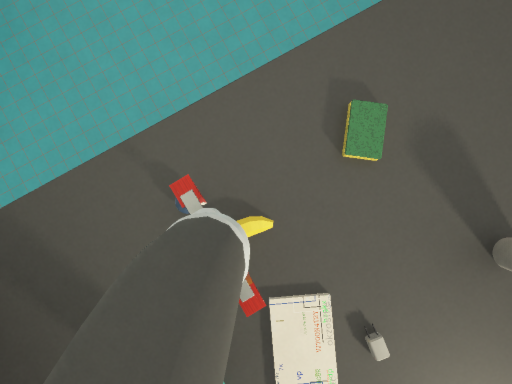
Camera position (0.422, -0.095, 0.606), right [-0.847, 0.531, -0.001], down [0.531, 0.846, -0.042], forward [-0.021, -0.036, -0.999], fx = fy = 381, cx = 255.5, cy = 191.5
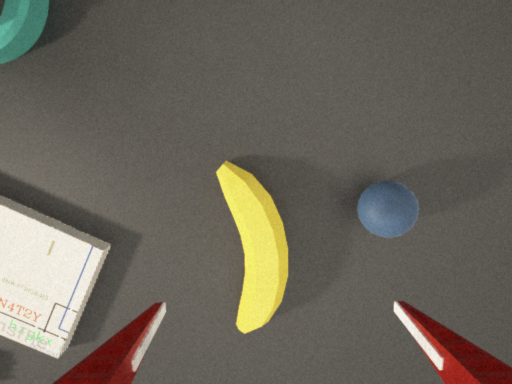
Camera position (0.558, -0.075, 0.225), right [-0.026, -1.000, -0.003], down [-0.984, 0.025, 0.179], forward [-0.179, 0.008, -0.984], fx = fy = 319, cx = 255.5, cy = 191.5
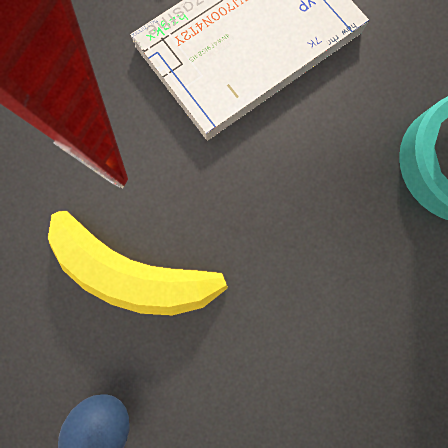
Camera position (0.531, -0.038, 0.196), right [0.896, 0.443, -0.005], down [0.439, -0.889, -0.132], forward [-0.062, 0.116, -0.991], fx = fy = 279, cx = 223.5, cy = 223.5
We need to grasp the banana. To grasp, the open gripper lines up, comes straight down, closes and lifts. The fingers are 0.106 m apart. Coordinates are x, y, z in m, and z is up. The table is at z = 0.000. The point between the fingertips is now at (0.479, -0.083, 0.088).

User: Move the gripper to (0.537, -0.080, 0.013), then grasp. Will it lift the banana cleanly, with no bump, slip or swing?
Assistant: No

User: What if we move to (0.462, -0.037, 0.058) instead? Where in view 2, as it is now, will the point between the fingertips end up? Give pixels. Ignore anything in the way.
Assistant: (194, 307)

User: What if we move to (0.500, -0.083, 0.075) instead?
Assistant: (277, 252)
